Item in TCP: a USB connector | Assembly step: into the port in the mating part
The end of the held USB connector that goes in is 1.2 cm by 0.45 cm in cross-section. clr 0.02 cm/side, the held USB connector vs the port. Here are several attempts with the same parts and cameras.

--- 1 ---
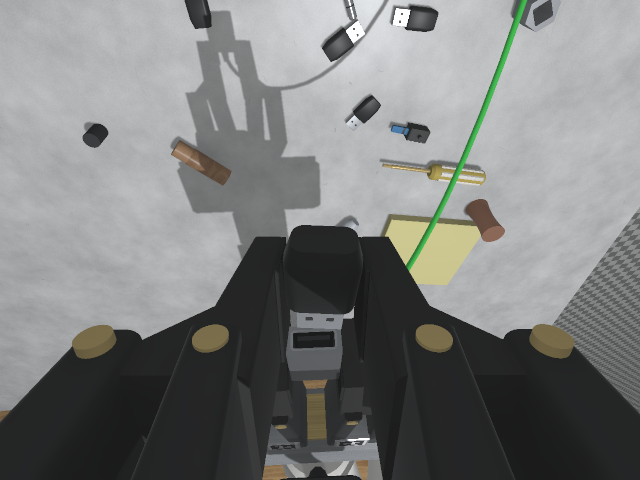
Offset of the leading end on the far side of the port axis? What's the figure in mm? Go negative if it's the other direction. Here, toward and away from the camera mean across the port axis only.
0.8

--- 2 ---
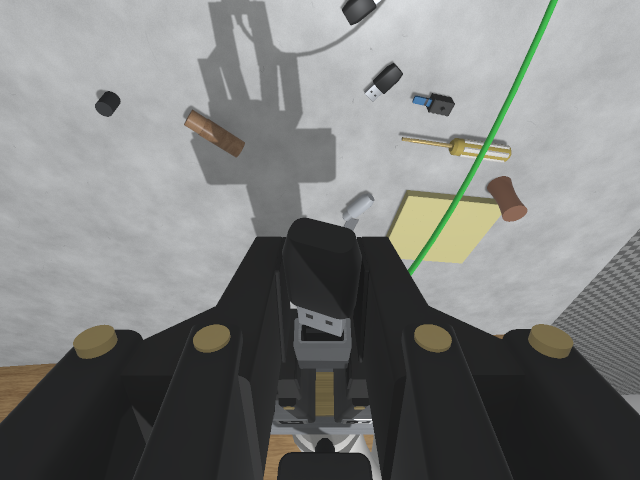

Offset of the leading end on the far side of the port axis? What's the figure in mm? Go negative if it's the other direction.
0.1

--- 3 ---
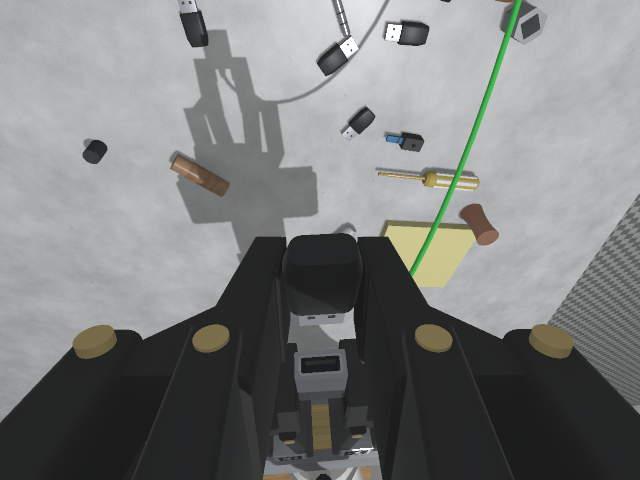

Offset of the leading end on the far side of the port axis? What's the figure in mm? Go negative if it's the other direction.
5.5

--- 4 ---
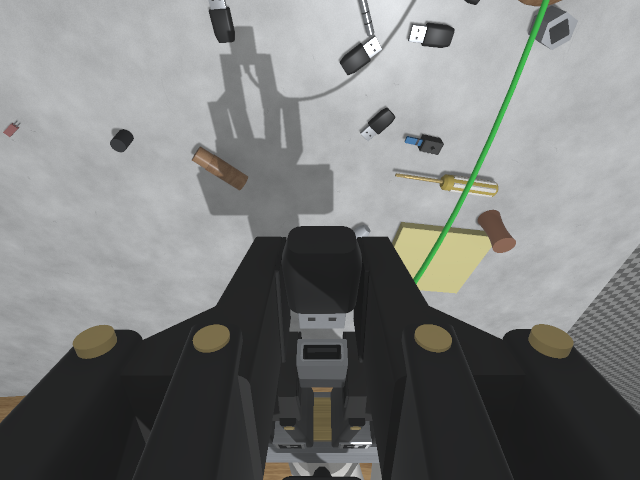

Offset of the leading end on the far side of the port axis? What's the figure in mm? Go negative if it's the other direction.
0.0

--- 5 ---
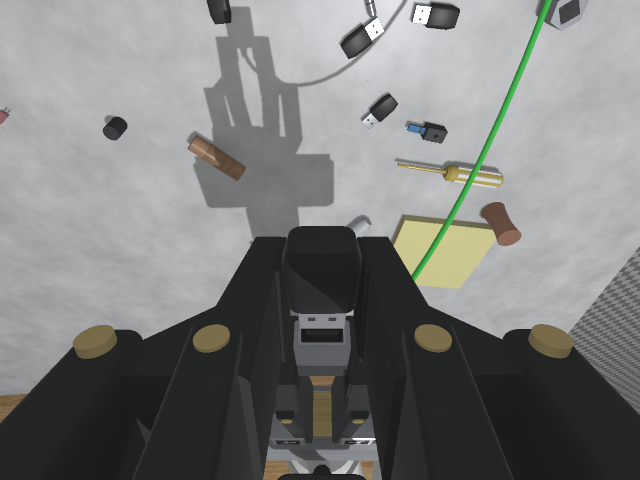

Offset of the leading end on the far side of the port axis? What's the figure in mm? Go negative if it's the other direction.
0.0

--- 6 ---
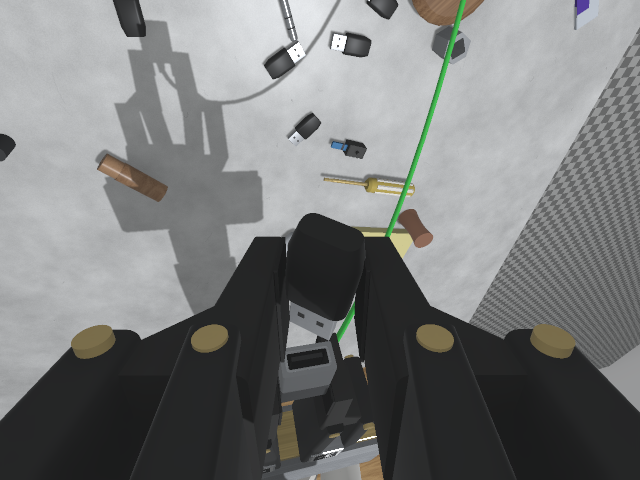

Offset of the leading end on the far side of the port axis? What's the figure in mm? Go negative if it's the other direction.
2.3

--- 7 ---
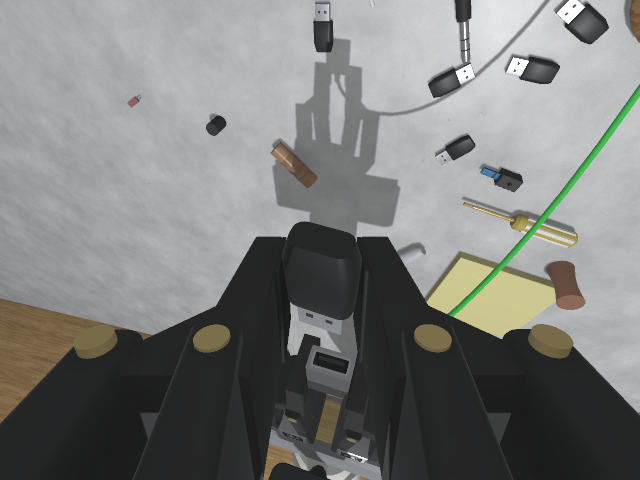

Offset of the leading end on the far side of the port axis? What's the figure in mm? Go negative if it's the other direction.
-1.1

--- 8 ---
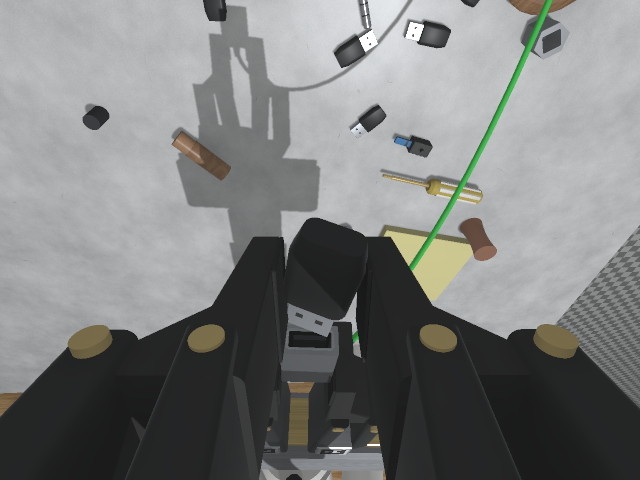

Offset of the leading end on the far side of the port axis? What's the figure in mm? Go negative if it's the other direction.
1.1
